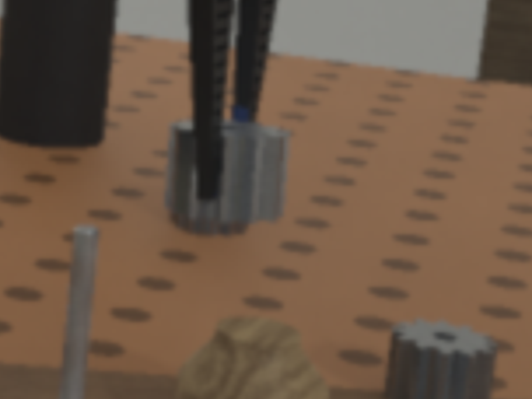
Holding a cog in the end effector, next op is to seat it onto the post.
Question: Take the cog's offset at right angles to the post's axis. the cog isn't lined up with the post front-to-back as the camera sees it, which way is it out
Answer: back, away from the camera
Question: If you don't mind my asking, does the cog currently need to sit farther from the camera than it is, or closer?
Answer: closer
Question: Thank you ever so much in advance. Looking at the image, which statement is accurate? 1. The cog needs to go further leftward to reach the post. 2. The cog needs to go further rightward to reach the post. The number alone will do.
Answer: 1
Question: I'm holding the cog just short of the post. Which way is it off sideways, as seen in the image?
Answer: Right.
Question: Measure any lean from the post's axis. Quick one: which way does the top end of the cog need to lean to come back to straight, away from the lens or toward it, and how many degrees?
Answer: Toward the lens, 5°
